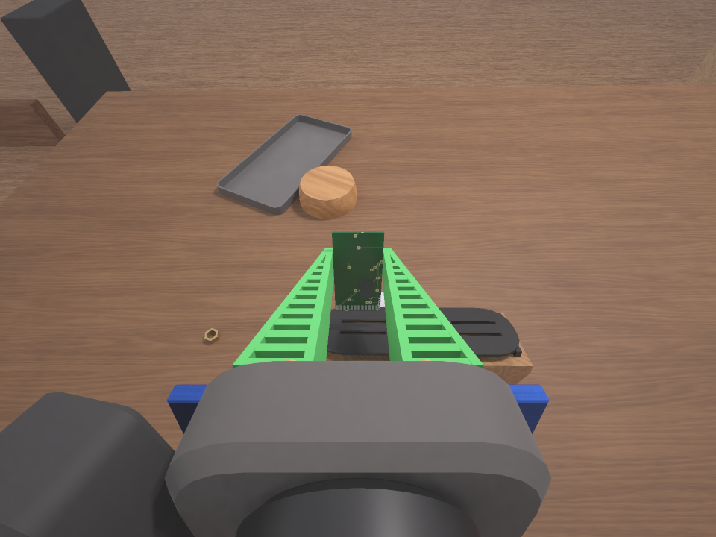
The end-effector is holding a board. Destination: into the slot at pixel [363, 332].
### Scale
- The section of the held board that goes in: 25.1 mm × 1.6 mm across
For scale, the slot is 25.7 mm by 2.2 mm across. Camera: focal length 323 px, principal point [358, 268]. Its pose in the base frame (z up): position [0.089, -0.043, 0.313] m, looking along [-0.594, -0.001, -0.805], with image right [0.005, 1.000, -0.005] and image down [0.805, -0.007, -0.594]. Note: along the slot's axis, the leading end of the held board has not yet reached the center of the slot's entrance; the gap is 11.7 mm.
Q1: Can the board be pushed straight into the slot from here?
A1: No. Move the board 3.2 mm to the right and 5.8 mm nearer to the camera. Then push it straight in.
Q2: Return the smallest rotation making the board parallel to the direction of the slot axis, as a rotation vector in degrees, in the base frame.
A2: [0, -2, 0]
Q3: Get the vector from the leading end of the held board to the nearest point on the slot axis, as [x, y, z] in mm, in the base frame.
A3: [5.5, 3.1, 2.1]
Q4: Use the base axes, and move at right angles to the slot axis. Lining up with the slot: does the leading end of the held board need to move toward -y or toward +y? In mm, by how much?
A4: 3.1 mm +y
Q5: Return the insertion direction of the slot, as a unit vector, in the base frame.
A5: [0.36, -0.01, -0.93]
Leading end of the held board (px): [357, 309]
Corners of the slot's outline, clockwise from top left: [340, 330], [385, 331], [385, 334], [340, 333]
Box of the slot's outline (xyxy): [340, 330, 385, 334]
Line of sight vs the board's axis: 48 degrees
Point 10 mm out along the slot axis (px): [363, 319]
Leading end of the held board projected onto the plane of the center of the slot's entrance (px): [357, 325]
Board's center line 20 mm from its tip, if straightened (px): [357, 280]
